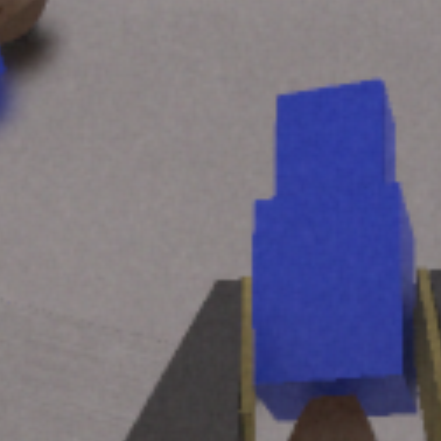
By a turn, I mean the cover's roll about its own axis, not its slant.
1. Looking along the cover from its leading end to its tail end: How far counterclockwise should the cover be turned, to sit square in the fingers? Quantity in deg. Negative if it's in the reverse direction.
+13
